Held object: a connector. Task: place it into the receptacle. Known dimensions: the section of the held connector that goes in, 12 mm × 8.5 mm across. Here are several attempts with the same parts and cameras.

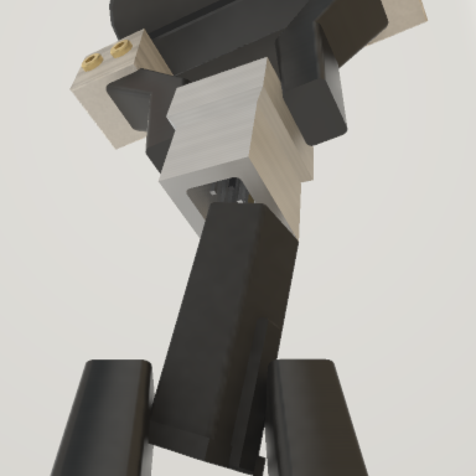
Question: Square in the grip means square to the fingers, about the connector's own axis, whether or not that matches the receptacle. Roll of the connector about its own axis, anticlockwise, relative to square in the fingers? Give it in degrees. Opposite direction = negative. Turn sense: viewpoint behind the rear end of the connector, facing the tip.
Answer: 29.8

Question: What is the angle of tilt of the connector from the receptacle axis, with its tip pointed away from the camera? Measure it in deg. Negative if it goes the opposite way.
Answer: -20.4

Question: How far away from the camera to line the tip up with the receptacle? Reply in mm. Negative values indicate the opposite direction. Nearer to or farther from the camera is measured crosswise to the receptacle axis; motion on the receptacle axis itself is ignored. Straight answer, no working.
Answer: 3.3

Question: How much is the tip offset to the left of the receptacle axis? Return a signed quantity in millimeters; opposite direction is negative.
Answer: -3.8
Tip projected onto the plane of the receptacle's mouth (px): [258, 200]

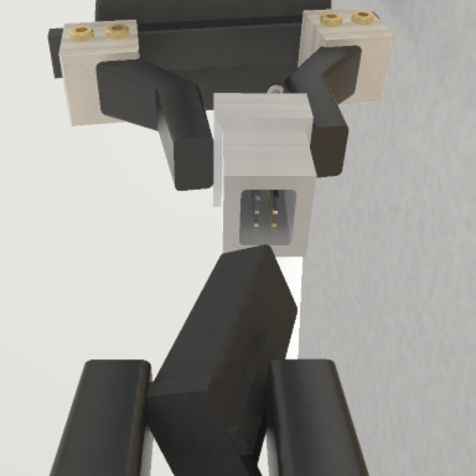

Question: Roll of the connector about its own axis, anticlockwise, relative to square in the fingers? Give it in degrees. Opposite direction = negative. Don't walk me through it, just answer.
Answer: 25.0

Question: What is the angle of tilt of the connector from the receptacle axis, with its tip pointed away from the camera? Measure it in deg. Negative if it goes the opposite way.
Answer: 14.5

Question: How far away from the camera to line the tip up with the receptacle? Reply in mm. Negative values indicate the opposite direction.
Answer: -2.9

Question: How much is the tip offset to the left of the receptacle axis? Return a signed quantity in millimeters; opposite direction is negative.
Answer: 2.2
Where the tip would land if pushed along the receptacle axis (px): [254, 232]
